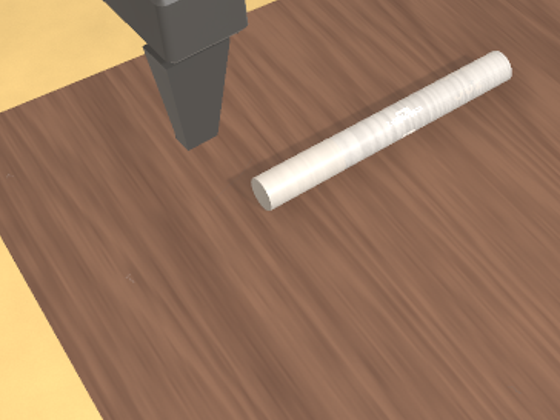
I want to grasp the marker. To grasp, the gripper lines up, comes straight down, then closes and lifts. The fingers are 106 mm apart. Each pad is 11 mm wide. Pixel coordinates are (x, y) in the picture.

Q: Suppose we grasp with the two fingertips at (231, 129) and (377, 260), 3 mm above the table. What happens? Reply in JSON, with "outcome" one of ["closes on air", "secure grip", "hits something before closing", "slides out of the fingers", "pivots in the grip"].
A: {"outcome": "secure grip"}
